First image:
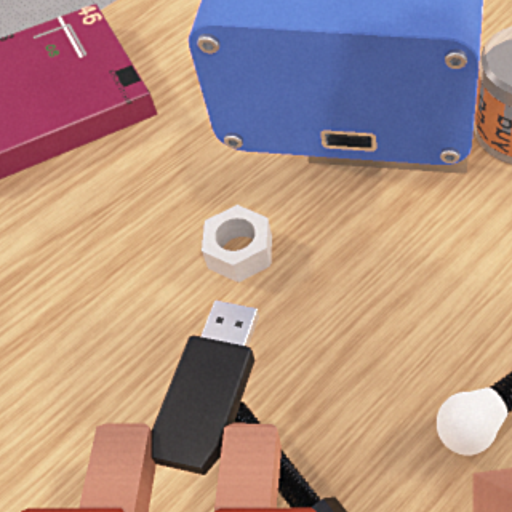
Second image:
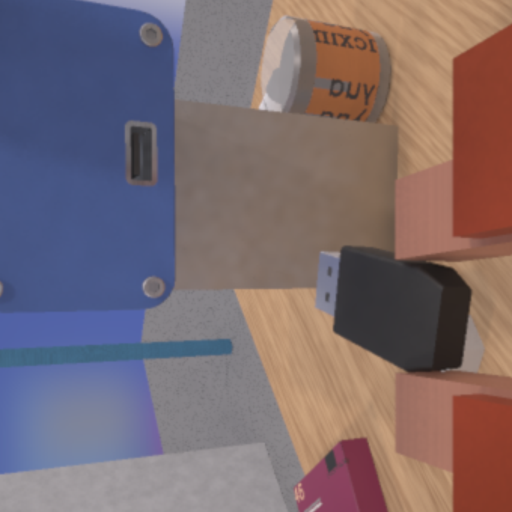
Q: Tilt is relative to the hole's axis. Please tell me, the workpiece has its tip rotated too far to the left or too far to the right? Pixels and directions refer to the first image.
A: Too far to the right.
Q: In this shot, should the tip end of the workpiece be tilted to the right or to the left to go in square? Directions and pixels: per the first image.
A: It should be tilted to the left.
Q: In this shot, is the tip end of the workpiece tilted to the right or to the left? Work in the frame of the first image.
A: It's tilted to the right.
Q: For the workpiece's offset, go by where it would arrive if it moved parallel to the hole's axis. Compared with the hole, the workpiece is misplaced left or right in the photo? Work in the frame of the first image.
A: Left
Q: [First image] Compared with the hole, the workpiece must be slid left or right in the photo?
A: Right
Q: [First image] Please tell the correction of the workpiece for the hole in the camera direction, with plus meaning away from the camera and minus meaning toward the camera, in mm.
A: -37.0 mm
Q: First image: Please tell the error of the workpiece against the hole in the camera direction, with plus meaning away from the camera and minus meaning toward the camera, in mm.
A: +37.0 mm
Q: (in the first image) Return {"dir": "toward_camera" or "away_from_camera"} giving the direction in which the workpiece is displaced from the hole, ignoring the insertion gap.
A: {"dir": "away_from_camera"}
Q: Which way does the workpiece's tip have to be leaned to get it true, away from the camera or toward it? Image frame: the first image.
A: Away
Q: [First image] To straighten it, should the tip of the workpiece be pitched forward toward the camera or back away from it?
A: The tip should be pitched back away from the camera.
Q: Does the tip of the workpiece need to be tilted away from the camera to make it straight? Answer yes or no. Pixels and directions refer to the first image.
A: yes
